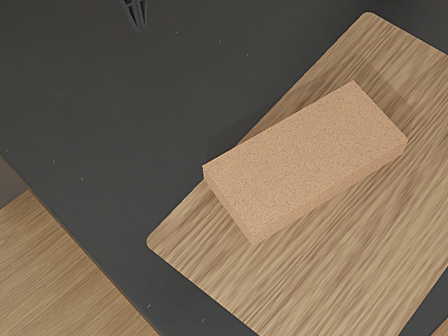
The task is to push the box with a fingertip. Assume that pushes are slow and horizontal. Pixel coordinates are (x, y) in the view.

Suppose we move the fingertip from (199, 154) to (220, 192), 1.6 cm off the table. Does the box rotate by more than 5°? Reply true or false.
true
